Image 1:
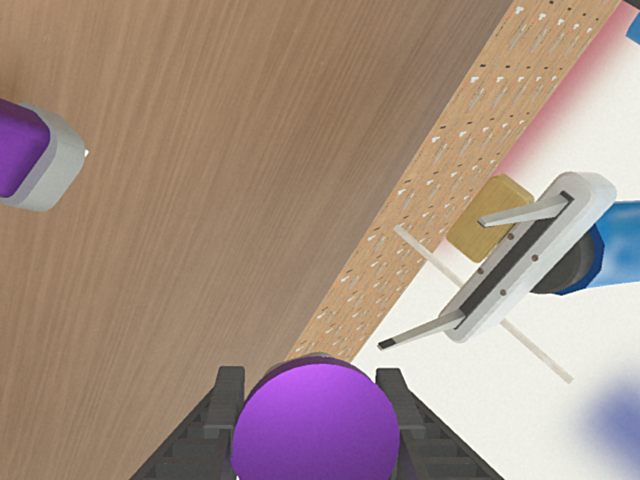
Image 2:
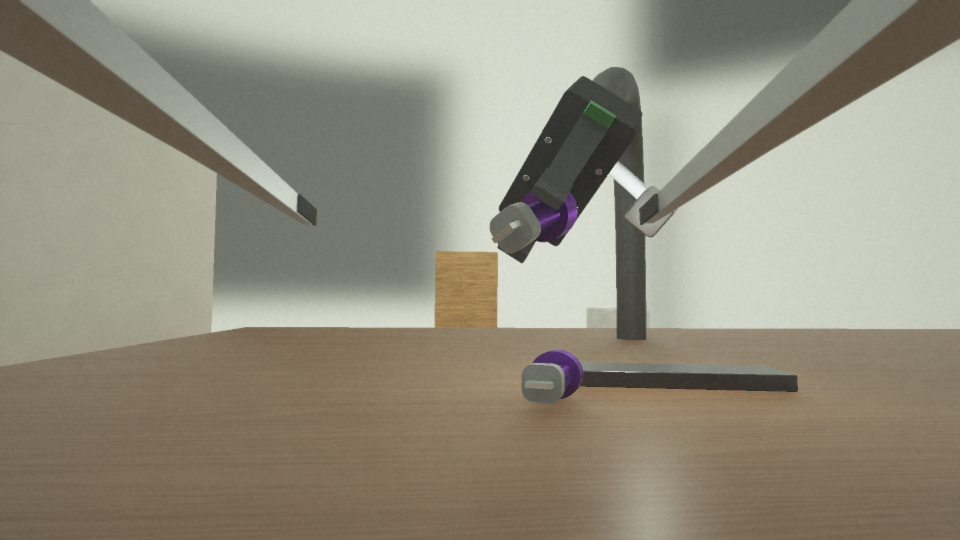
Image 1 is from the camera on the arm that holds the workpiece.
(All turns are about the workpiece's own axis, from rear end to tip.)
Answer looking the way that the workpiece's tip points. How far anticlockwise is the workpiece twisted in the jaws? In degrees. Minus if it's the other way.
18

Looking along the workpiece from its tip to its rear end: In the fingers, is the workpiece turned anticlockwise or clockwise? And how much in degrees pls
18° clockwise

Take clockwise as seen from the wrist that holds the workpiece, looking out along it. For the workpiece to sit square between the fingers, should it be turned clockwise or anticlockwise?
Clockwise

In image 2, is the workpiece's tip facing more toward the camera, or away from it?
Toward
